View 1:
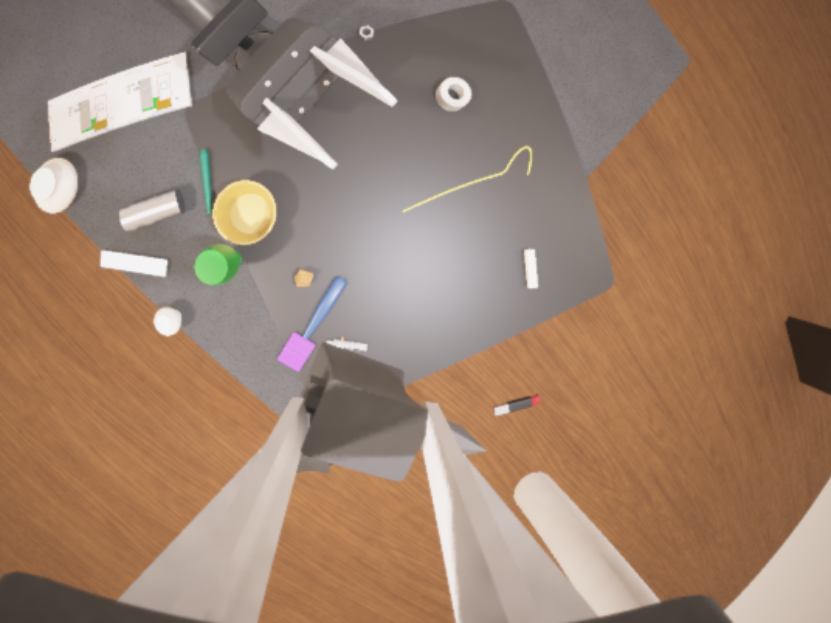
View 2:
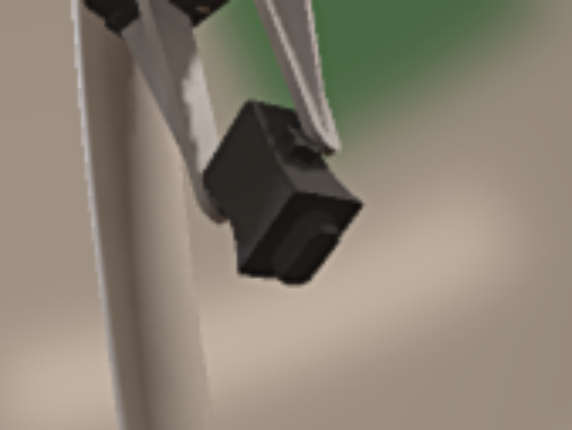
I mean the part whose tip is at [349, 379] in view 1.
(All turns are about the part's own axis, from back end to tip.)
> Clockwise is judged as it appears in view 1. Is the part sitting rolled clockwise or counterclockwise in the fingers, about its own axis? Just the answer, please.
Clockwise
